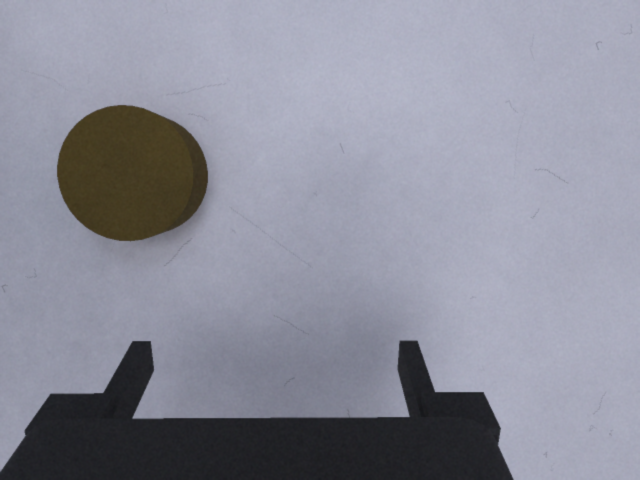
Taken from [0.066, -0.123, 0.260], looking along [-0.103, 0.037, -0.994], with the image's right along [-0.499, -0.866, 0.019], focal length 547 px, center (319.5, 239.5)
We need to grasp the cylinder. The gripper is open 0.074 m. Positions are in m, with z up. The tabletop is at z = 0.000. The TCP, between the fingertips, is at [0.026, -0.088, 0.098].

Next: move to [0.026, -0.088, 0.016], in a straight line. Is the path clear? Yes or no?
Yes
